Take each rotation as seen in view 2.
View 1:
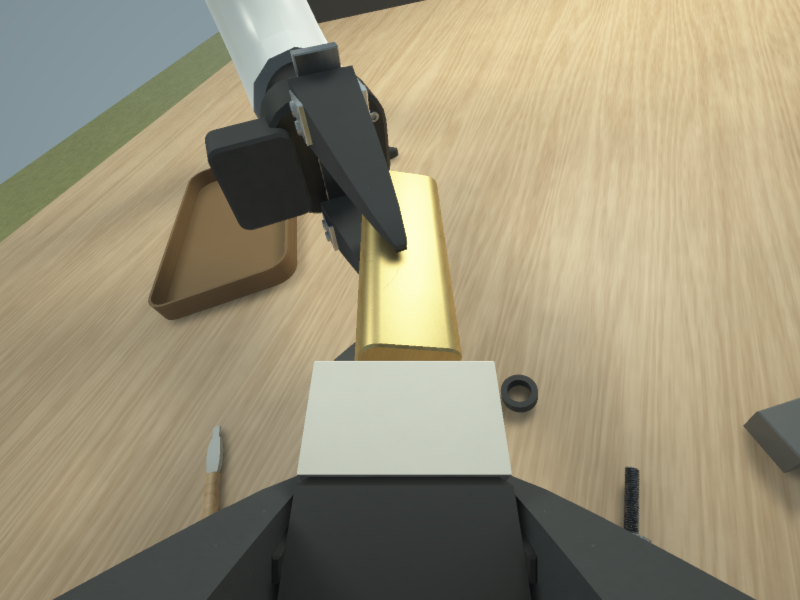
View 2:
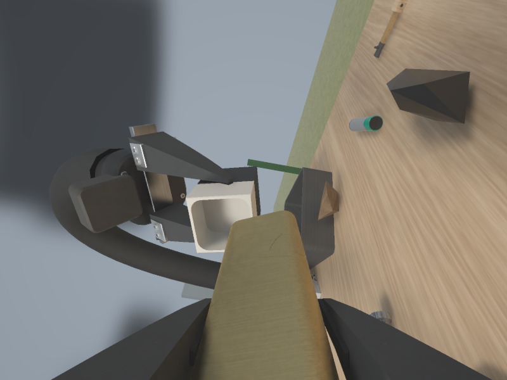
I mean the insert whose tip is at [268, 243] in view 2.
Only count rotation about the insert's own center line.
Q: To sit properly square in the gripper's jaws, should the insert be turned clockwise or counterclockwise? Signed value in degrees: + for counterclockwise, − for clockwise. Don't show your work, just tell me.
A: -13
